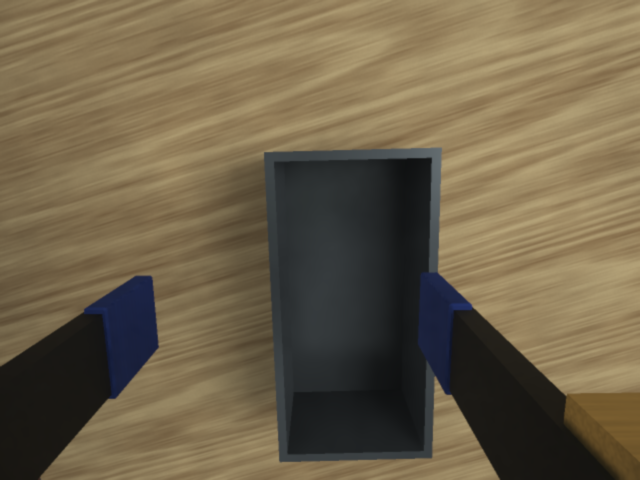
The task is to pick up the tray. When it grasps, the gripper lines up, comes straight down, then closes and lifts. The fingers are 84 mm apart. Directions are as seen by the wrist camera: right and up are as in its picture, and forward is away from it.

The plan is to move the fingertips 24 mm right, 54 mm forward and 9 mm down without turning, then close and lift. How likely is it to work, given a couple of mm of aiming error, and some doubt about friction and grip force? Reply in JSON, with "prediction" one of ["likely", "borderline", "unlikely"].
{"prediction": "borderline"}

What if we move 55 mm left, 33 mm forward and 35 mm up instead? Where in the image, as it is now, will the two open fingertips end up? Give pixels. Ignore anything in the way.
(51, 210) and (261, 208)

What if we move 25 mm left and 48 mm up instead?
(78, 162) and (341, 160)

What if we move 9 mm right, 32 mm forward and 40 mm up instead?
(210, 198) and (421, 196)
